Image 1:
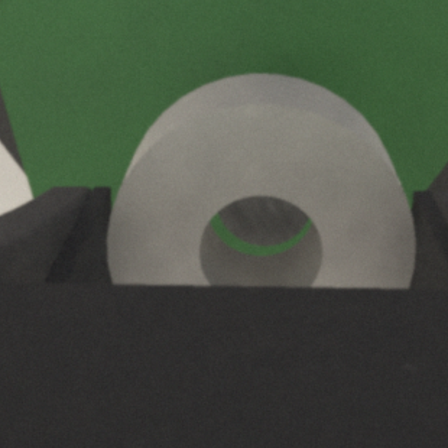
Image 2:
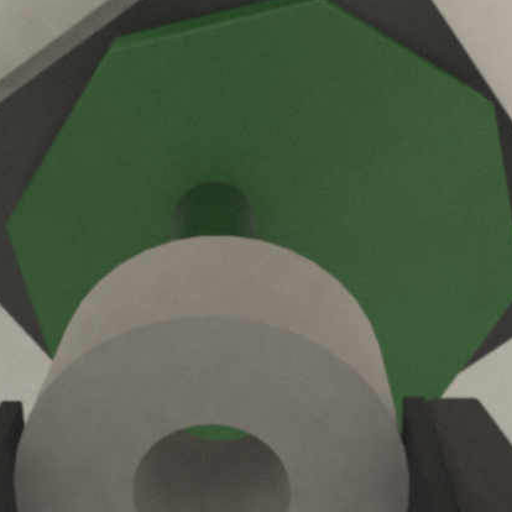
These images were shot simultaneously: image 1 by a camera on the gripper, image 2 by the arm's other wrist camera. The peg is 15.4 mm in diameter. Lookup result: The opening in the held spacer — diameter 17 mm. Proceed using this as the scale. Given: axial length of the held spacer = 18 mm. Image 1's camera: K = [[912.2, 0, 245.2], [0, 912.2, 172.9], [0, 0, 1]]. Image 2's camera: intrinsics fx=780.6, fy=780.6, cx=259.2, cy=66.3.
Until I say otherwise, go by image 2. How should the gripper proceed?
Swing the held spacer's back end 4° right, pivoting on its leading end. Then slide it straight on.
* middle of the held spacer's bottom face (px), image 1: (261,205)
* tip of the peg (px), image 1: (263,201)
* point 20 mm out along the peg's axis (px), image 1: (253,251)
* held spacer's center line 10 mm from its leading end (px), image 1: (260,230)
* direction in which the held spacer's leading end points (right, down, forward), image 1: [0.02, -0.32, 0.95]
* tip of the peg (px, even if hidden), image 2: (218,368)
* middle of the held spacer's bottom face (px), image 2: (220,384)
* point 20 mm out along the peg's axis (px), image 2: (222,481)
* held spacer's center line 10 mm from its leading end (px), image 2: (216,437)
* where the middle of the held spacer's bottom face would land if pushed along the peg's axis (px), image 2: (220,371)
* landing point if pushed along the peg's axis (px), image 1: (262,199)
